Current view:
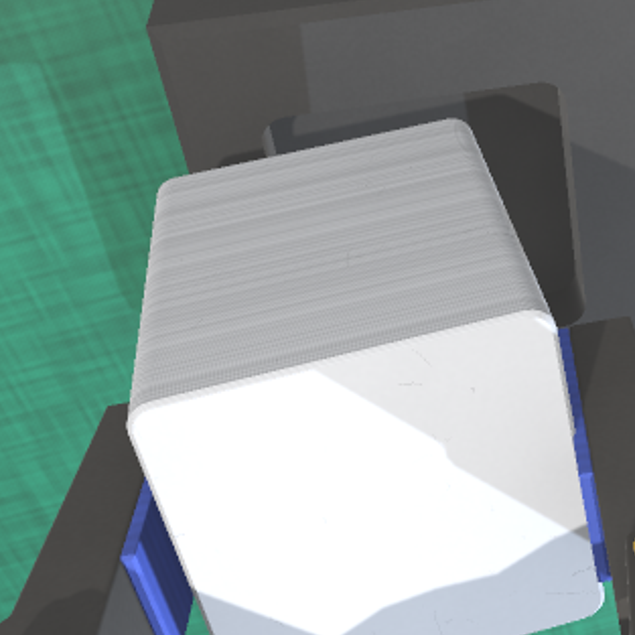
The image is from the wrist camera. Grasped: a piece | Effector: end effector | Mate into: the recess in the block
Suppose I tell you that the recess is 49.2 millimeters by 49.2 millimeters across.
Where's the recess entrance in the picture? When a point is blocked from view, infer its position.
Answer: [435, 229]

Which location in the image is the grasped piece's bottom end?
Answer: [350, 282]

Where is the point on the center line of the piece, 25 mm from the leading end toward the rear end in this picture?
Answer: [363, 363]

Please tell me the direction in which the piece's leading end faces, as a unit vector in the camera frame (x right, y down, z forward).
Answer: [-0.26, -0.47, 0.84]

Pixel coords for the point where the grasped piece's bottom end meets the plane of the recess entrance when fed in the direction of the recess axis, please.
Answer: [348, 224]

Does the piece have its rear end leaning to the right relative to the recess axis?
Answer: yes

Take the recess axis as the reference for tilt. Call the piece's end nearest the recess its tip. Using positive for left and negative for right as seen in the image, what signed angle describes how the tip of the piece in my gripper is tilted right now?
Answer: 4°

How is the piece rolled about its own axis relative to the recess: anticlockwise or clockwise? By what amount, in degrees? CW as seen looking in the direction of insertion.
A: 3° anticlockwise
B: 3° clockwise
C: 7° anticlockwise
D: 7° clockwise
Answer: A

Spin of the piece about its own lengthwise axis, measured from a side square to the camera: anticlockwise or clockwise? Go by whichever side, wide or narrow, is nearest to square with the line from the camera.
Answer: anticlockwise

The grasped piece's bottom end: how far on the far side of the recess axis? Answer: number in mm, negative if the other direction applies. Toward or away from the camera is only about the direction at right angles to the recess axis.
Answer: -2.1

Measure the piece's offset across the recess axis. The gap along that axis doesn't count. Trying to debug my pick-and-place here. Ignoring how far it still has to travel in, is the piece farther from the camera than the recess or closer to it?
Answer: Closer

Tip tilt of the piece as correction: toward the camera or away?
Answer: As correction, the tip should be tilted 5° toward the camera.
